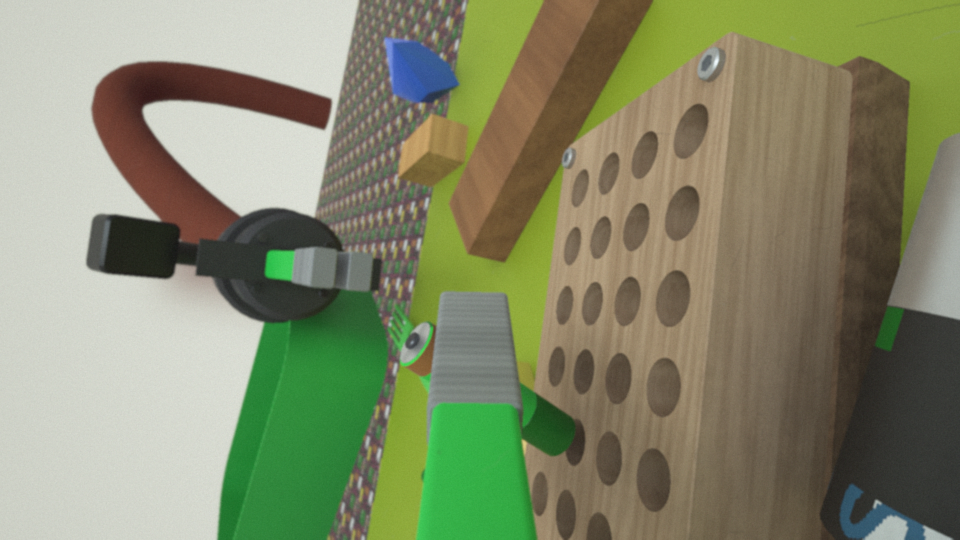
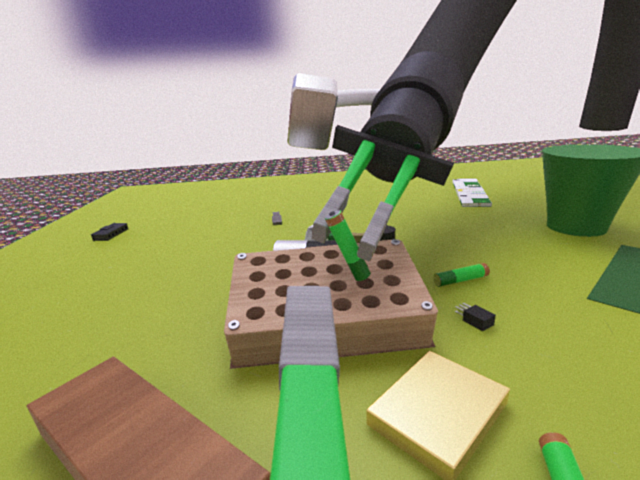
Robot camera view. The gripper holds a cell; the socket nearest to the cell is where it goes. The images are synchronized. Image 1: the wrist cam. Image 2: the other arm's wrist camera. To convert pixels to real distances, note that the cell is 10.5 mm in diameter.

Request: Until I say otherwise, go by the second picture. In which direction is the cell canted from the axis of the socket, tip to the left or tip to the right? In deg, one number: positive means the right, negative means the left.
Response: 25
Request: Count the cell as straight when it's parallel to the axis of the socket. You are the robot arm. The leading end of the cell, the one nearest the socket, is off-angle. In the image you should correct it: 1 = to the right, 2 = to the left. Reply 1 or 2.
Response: 2
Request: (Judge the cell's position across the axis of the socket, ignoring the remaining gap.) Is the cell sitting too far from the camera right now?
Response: Yes
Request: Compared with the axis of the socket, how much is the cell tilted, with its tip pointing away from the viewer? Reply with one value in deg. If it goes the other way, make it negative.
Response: -10
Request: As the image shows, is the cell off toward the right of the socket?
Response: No
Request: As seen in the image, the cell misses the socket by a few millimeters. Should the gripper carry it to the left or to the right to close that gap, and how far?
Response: To the right, 1.4 mm
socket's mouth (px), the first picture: (574, 441)
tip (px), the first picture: (559, 435)
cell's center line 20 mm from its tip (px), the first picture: (498, 396)
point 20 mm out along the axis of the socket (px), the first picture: (495, 432)
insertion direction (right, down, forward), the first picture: [0.95, 0.18, 0.25]
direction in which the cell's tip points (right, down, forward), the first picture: [0.73, 0.55, 0.40]
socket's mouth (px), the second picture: (365, 283)
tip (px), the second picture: (363, 276)
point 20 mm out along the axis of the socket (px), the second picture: (366, 256)
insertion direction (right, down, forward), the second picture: [0.05, 0.82, 0.57]
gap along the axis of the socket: 4.5 mm
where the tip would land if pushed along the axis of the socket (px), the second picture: (362, 282)
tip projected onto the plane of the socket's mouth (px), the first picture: (577, 437)
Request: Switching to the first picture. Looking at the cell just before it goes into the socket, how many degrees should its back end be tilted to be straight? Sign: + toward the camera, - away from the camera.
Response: -18°
